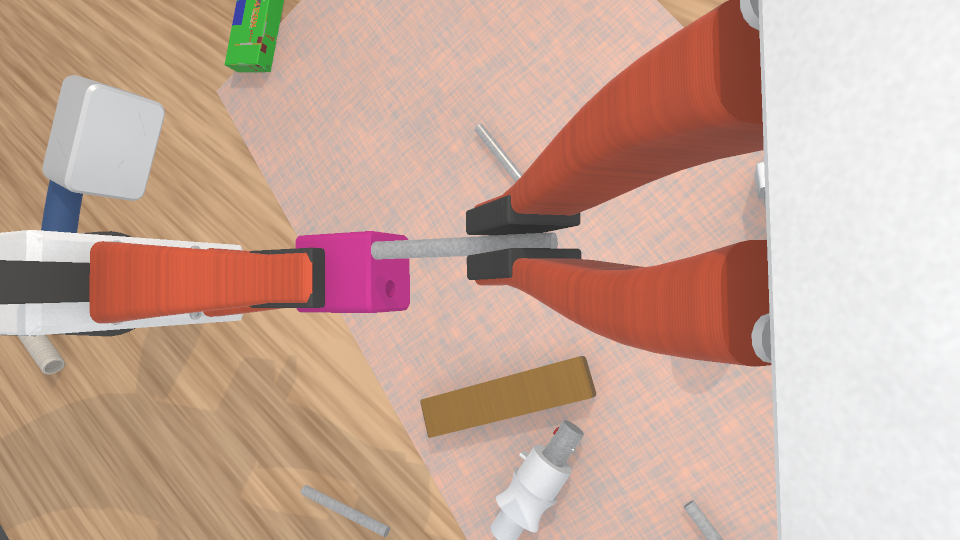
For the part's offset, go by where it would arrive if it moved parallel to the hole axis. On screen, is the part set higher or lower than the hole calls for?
higher
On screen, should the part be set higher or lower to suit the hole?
lower
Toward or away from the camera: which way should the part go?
Away from the camera
